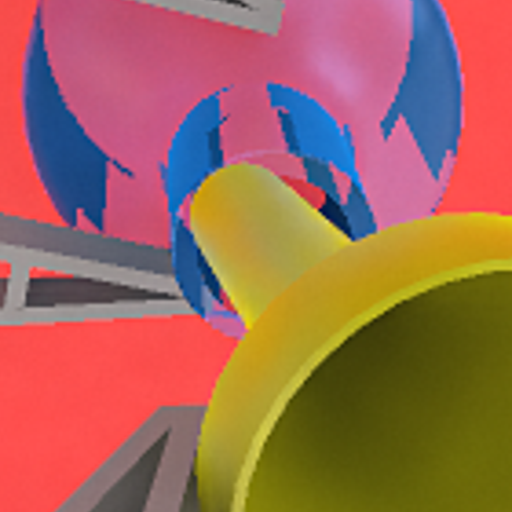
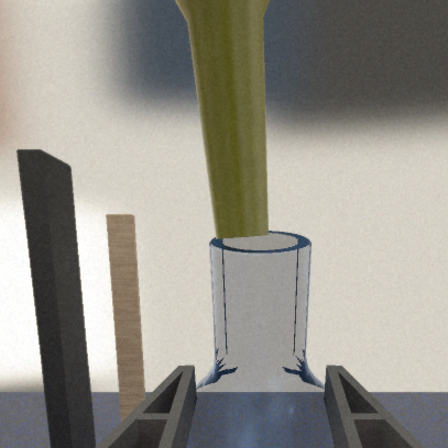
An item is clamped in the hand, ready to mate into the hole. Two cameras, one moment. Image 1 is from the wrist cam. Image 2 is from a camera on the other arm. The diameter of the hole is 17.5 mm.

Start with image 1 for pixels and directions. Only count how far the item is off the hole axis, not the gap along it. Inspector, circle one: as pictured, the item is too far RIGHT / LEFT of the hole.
Left
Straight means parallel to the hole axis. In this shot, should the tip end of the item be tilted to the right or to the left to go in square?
It should be tilted to the right.
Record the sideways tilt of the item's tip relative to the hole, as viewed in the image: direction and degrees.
Left, 11°
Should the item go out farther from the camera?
Yes
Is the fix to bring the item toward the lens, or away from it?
Away from the lens, 6 mm.
